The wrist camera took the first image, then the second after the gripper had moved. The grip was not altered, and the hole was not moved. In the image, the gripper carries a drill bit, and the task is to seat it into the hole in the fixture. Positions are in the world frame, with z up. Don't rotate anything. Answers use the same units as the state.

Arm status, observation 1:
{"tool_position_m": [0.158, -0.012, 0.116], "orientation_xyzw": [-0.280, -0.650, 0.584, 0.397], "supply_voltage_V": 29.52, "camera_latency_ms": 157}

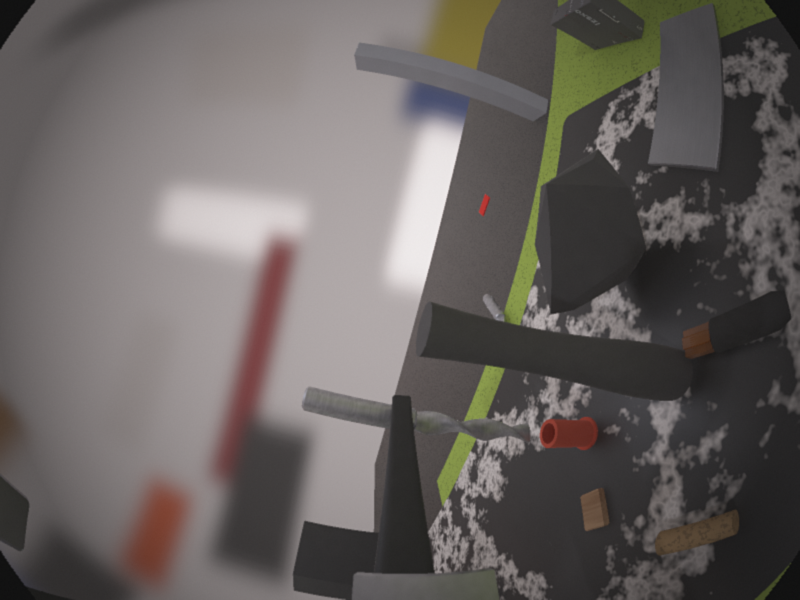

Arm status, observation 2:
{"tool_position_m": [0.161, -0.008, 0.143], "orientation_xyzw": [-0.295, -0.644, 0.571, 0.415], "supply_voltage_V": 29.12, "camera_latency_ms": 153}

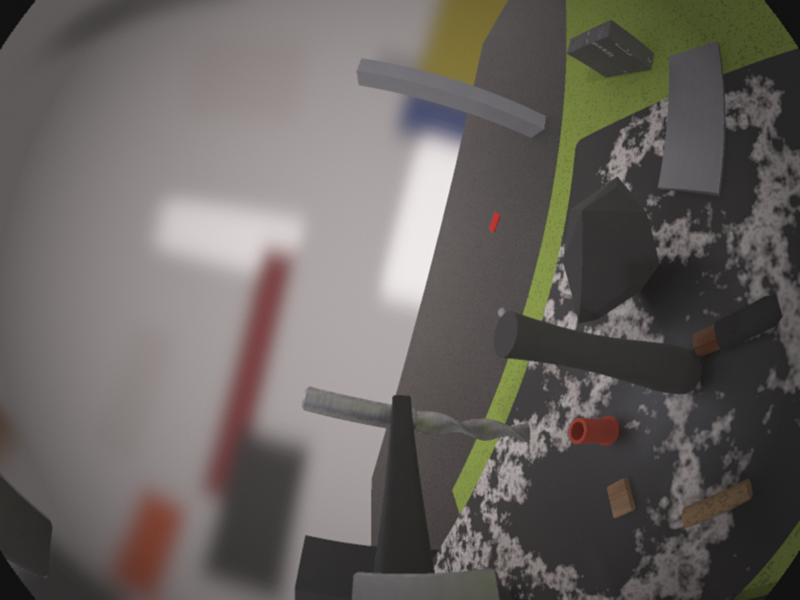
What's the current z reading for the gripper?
0.143
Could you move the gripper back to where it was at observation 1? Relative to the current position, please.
[-0.003, -0.004, -0.027]
